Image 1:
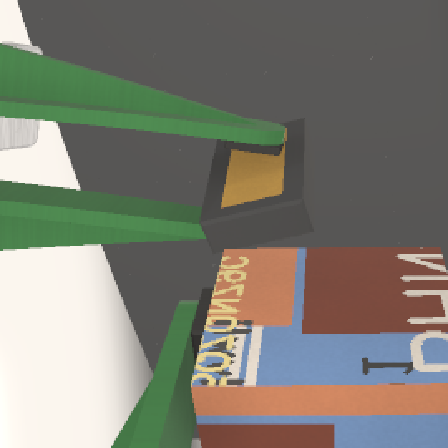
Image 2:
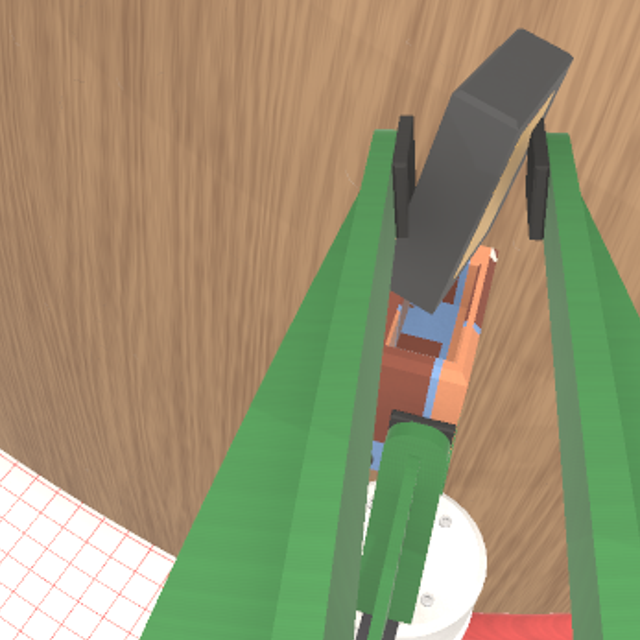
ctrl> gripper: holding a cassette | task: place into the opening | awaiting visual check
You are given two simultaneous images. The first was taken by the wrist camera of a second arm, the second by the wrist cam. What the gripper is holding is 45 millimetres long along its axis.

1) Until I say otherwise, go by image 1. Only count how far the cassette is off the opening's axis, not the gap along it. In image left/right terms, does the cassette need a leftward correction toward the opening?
No
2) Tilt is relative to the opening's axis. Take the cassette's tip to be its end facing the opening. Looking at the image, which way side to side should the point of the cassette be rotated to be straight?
Left
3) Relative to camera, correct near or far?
Near
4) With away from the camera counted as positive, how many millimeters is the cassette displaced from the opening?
2.5 mm
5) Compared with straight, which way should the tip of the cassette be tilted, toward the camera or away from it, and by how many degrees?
Toward the camera, 9°
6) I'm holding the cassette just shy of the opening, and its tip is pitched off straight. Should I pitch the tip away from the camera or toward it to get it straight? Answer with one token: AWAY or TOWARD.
TOWARD
